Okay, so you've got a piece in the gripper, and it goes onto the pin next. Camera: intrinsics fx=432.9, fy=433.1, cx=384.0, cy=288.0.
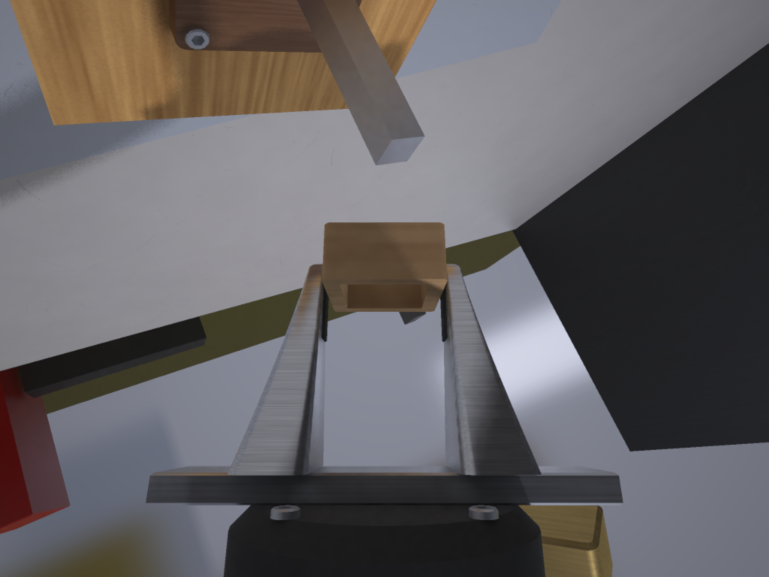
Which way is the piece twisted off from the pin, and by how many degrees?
Counterclockwise, 25°
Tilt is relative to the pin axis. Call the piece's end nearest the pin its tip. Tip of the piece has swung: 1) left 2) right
2
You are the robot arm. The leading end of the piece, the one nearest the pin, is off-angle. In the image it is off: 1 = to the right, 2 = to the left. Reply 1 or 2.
1
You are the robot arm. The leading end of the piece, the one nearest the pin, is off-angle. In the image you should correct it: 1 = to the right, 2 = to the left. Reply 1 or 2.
2
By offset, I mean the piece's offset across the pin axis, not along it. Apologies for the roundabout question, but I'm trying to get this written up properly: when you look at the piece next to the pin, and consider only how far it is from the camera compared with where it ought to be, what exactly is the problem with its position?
It's too far from the camera
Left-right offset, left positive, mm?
13.7 mm
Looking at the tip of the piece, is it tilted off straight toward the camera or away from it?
Away
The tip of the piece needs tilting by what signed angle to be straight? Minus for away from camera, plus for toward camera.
+11°
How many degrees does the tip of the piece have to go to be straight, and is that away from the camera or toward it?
11°, toward the camera
